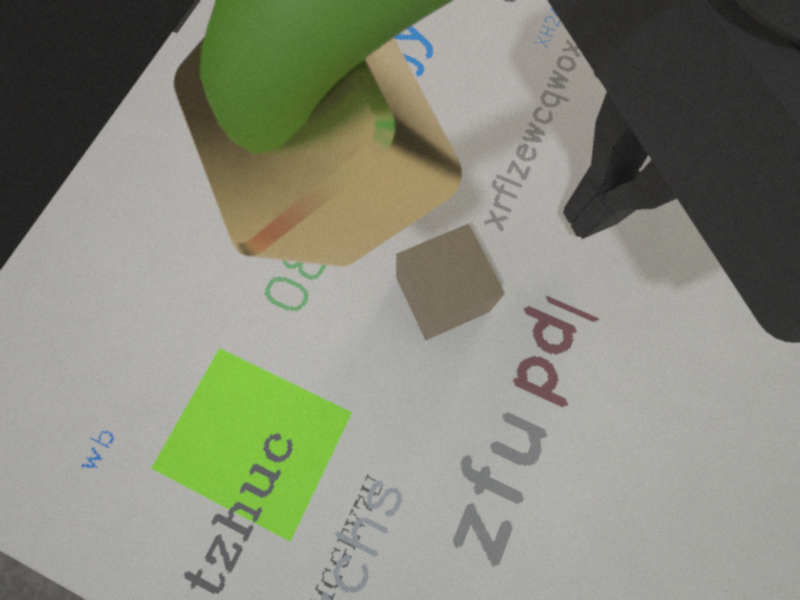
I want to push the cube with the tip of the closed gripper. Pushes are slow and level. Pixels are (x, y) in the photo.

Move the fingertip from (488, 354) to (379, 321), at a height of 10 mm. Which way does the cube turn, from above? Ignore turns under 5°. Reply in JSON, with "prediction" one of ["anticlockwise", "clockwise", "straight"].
{"prediction": "clockwise"}
